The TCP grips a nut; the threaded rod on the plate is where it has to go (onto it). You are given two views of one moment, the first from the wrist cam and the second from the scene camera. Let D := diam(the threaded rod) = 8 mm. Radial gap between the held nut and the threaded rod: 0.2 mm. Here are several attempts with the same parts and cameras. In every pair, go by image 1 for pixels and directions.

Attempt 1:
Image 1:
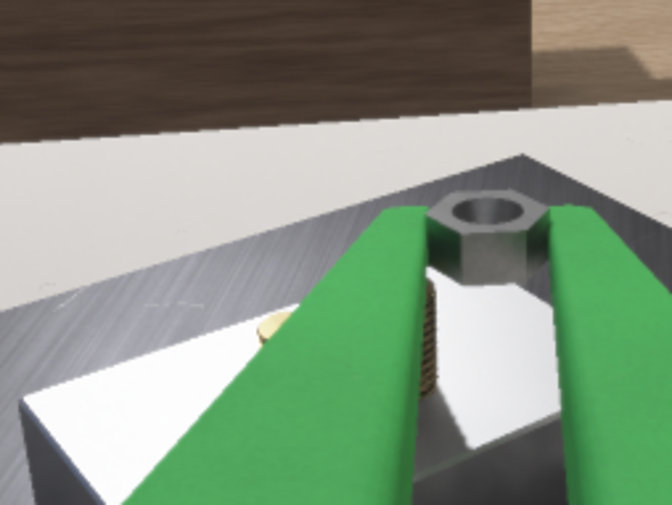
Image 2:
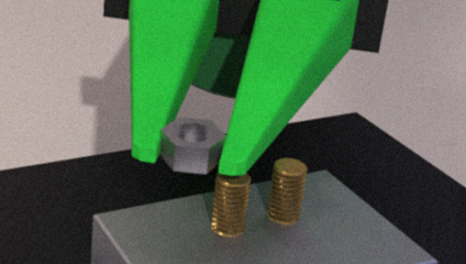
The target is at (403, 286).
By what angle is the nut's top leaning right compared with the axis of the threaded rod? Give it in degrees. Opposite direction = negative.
0.0
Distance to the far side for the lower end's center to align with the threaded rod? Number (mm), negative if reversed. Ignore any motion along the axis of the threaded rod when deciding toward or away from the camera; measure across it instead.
0.4
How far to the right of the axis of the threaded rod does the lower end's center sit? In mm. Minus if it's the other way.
10.1

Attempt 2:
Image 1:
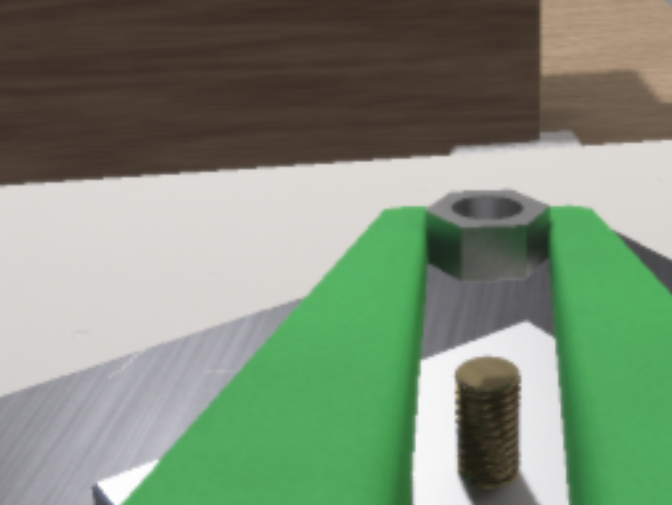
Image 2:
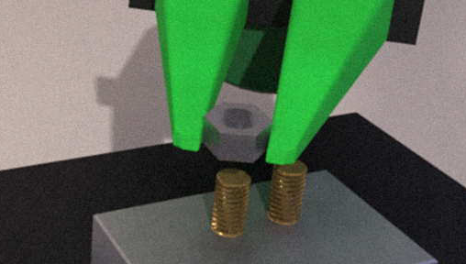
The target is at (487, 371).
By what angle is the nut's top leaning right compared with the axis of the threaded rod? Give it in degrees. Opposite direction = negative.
0.6
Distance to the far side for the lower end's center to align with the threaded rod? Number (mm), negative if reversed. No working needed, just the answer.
-6.3
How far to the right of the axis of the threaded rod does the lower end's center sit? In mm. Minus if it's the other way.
0.0

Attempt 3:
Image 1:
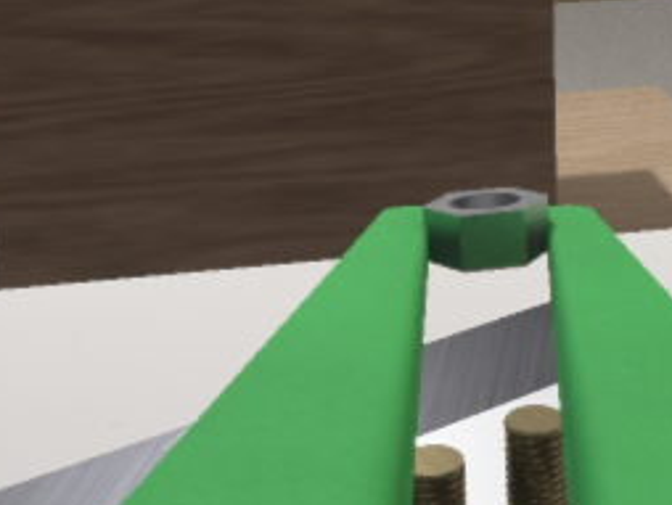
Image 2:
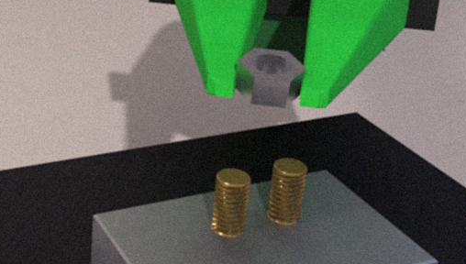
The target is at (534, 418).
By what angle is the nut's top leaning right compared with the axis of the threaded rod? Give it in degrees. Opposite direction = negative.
-2.5
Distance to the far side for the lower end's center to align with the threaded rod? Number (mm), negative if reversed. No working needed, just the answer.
0.8
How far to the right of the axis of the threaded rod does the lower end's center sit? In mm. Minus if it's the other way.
-4.9

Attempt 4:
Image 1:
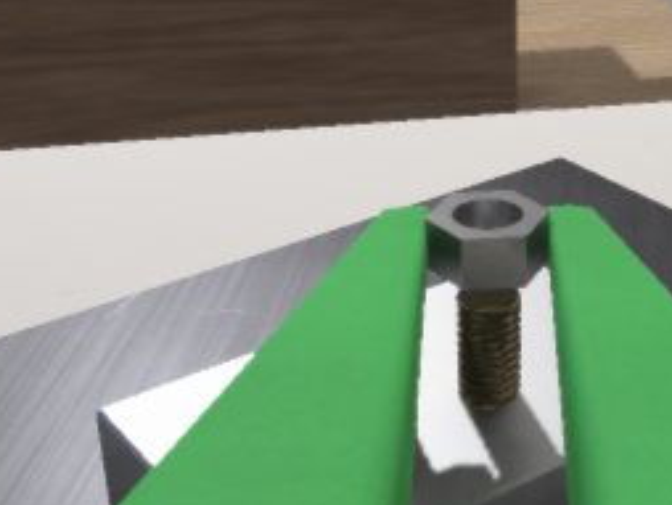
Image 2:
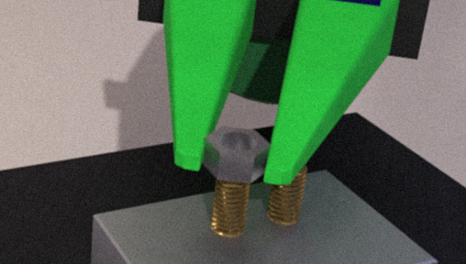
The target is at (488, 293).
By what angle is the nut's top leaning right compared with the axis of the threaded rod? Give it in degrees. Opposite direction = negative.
-0.3
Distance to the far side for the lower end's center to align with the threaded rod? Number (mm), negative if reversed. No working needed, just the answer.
-1.3
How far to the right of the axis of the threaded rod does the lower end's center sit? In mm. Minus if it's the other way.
0.0
